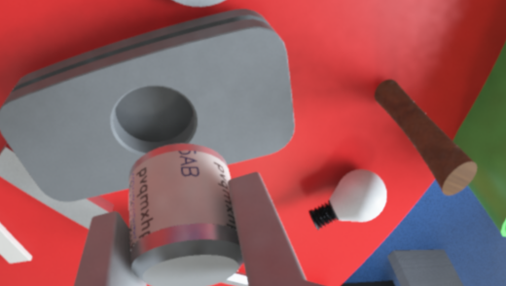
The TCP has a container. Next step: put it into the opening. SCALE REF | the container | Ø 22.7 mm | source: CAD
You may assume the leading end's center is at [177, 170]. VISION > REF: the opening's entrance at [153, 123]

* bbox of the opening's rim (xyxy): [112, 87, 194, 155]
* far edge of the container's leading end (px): [176, 192]
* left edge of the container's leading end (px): [137, 172]
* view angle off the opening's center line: 34.5 degrees
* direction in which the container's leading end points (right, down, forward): [-0.13, -0.76, 0.63]
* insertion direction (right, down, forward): [-0.09, -0.64, 0.76]
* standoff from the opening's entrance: 34.8 mm
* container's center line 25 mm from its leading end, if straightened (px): [184, 261]
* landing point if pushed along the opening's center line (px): [173, 95]
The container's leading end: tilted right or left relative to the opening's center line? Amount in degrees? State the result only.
left, 3.2 degrees
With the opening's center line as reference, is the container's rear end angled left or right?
right
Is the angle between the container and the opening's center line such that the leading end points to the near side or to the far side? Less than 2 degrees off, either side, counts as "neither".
near side
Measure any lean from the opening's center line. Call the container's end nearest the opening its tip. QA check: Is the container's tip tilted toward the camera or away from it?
The tip is tilted 10.1° toward the camera.
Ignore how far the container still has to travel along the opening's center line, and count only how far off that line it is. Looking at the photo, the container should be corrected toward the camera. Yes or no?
No
